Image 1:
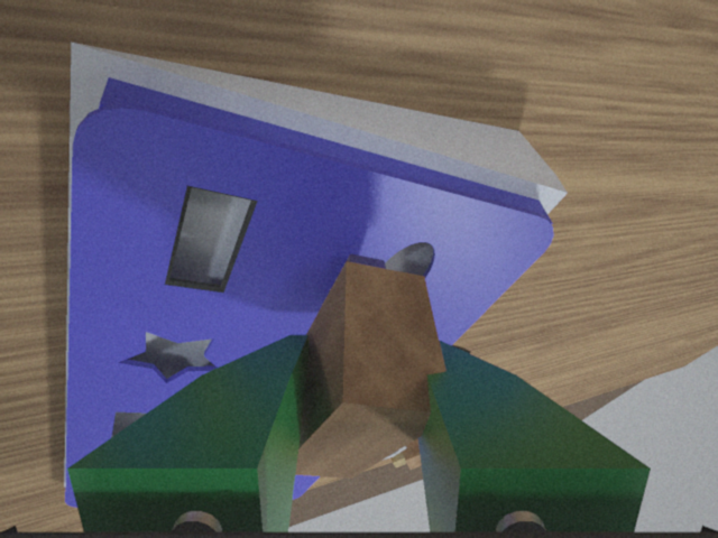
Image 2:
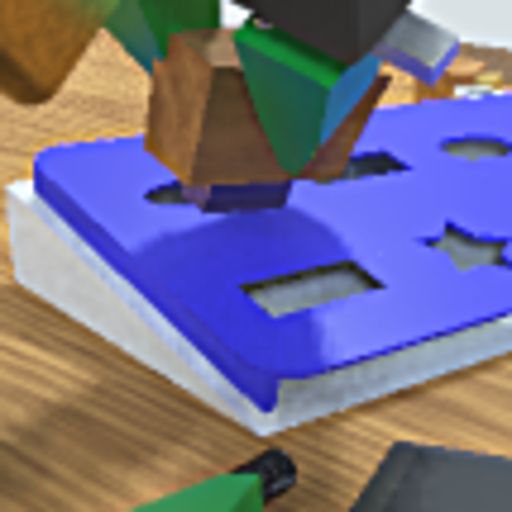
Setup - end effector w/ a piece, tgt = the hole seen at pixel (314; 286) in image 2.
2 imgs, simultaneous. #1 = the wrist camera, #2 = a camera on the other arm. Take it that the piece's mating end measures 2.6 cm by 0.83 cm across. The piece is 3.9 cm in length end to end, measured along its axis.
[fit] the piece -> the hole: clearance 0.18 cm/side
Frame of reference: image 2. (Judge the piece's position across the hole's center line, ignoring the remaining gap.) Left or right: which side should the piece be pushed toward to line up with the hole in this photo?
right
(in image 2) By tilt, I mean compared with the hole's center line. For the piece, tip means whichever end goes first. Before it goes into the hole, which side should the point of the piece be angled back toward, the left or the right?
It should be angled back toward the right.
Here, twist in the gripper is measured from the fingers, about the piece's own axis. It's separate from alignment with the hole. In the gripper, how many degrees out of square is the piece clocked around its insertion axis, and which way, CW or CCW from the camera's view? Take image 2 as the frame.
19° CW
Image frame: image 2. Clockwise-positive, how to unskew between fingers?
-19°
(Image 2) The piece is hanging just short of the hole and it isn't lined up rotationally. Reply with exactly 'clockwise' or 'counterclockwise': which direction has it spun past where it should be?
counterclockwise
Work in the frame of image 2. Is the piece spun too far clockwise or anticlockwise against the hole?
anticlockwise
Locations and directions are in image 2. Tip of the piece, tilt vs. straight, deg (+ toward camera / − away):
2°
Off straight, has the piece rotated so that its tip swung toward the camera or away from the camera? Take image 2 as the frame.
Toward the camera
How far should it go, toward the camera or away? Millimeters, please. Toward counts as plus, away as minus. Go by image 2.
+28 mm
